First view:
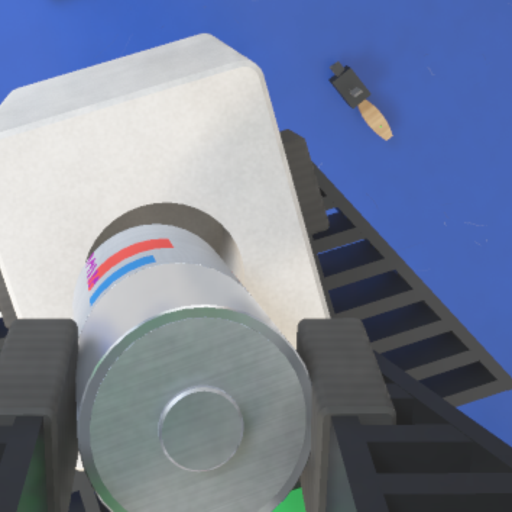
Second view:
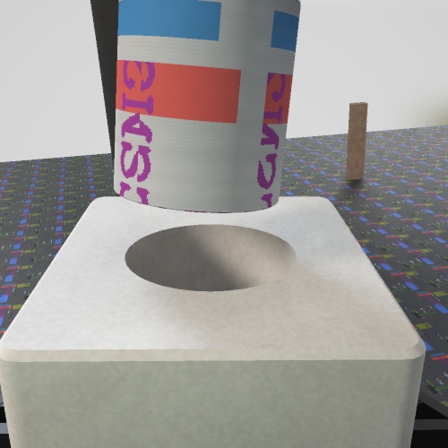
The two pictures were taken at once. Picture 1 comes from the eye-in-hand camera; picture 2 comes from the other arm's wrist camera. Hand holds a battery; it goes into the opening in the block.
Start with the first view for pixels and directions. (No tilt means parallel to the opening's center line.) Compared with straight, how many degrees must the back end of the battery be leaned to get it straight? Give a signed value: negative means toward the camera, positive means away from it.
+5°

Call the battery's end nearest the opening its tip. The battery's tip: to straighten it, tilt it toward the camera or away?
Toward, by 5°.

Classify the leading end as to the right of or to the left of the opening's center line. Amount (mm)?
2.3 mm left

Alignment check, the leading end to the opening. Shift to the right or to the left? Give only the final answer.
right
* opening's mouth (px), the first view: (164, 281)
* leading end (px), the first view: (153, 303)
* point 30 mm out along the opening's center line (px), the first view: (177, 354)
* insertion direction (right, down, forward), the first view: [-0.11, -0.16, 0.98]
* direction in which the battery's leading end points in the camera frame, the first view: [-0.16, -0.06, 0.99]
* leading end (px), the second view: (196, 194)
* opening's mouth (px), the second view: (210, 253)
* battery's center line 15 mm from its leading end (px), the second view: (203, 97)
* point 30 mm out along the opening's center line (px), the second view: (210, 62)
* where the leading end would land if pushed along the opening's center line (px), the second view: (197, 251)
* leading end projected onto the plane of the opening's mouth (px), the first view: (151, 282)
